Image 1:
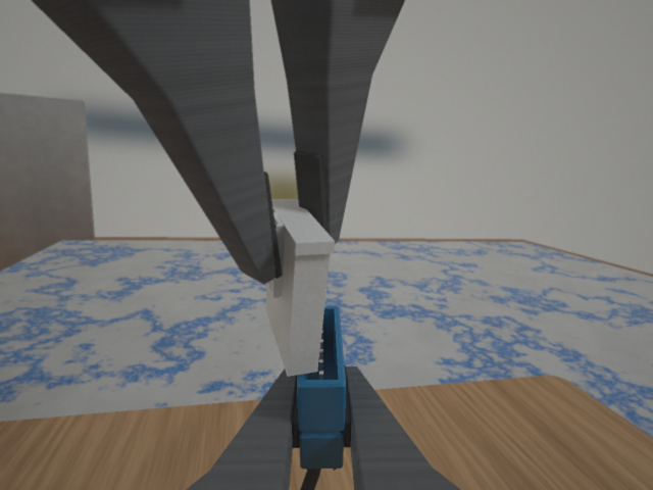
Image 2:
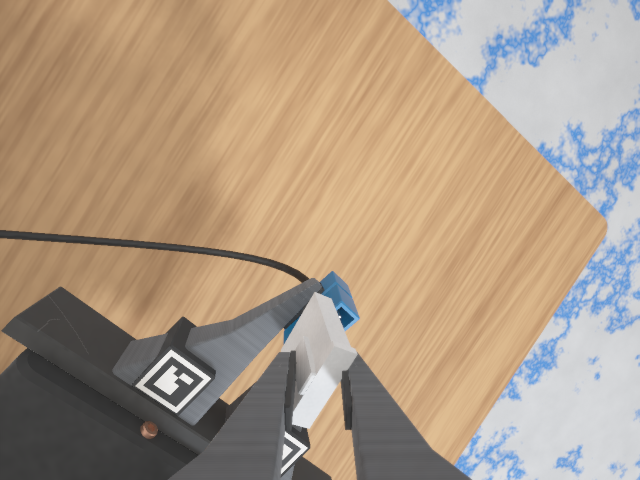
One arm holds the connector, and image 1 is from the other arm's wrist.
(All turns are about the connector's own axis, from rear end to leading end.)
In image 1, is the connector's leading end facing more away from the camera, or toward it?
away

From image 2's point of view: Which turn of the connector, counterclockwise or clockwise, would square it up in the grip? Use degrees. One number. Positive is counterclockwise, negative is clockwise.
29

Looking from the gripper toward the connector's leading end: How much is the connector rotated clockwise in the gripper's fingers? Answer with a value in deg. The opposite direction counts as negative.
29
